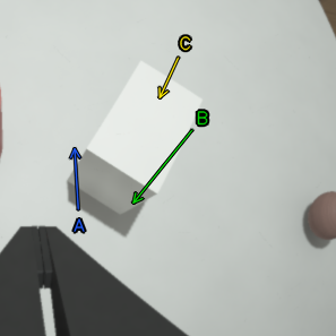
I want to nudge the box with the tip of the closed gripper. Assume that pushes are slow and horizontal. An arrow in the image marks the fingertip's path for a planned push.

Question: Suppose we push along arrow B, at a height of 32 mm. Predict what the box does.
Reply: It slides, and turns clockwise by about 10° (seen from above).
